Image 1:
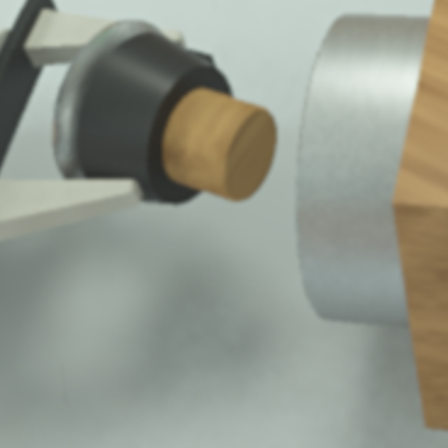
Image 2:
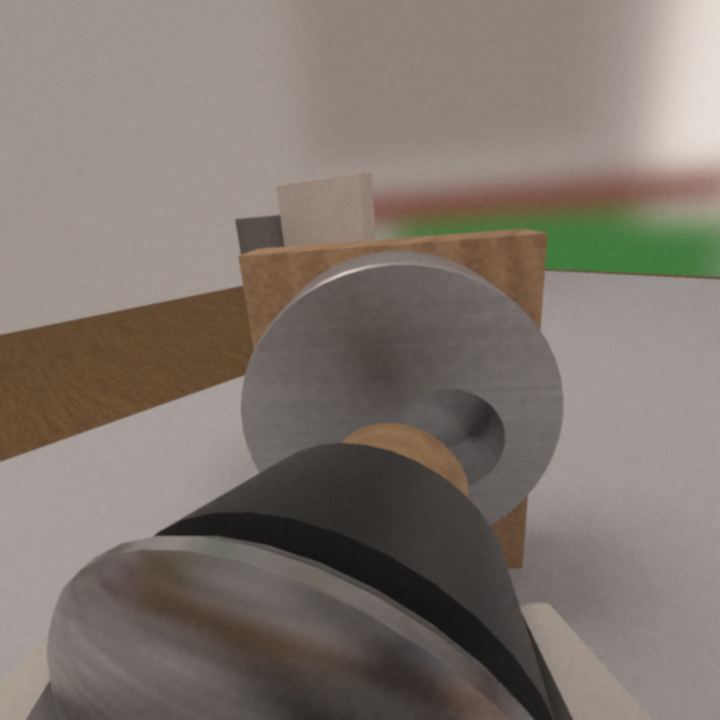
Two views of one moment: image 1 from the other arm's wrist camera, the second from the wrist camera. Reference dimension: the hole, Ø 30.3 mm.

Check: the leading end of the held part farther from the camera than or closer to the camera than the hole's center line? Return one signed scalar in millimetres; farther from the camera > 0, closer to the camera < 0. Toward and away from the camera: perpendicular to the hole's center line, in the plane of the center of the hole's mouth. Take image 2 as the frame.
-8.3
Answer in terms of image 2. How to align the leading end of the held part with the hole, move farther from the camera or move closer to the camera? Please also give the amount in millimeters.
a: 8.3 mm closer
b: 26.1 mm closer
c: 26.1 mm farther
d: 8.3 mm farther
d
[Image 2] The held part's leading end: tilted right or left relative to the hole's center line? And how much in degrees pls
Right, 16°
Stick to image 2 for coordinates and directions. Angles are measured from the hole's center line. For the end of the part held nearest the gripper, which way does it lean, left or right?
left
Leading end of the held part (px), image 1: (252, 155)
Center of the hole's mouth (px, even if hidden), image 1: (333, 214)
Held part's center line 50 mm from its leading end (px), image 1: (120, 111)
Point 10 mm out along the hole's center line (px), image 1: (298, 211)
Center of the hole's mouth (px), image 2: (446, 442)
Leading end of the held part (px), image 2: (398, 481)
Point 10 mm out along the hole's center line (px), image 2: (451, 464)
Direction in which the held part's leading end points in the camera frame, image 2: [0.32, -0.35, 0.88]
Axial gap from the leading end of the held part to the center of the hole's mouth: 25.4 mm
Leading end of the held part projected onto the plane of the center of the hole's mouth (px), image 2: (394, 421)
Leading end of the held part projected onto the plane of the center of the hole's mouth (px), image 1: (340, 161)
